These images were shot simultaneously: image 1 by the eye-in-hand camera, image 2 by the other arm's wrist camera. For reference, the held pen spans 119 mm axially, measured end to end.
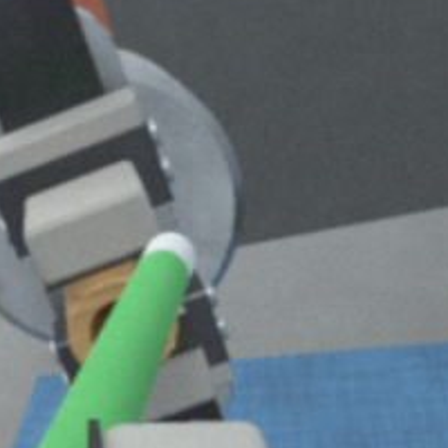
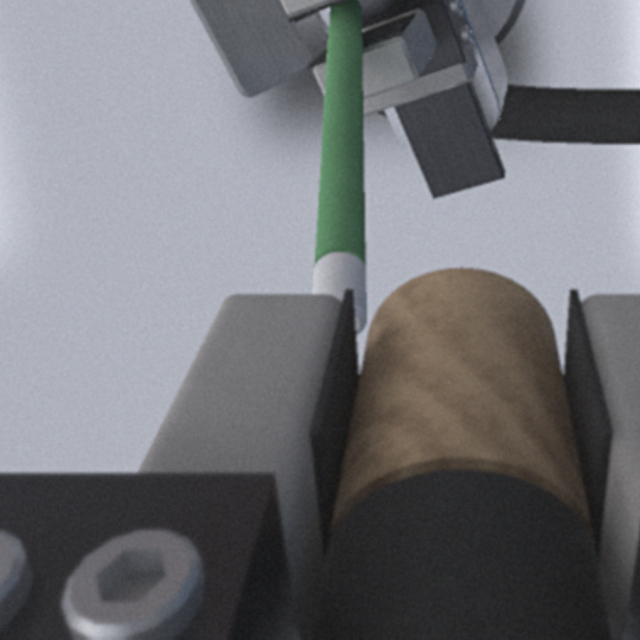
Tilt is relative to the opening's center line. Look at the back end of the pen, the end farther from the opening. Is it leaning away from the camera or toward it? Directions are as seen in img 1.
Toward it
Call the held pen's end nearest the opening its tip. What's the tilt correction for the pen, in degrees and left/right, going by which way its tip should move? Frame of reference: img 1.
12° left
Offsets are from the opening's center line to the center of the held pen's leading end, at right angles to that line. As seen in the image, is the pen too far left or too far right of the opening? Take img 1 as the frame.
Too far right
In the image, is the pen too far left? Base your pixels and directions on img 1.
No
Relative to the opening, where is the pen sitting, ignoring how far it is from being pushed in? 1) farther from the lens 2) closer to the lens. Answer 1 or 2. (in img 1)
2
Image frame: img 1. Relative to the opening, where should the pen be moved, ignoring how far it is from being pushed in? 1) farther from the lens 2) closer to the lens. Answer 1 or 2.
1
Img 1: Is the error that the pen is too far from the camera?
No
